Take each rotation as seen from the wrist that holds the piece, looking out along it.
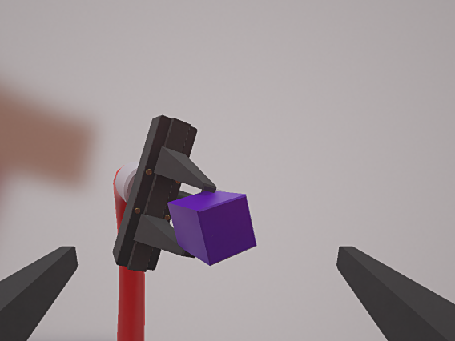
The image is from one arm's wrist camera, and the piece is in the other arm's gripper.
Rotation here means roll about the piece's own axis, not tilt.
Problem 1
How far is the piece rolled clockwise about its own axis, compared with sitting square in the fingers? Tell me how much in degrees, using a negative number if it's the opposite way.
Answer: 30
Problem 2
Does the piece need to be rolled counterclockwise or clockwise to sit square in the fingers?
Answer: counterclockwise
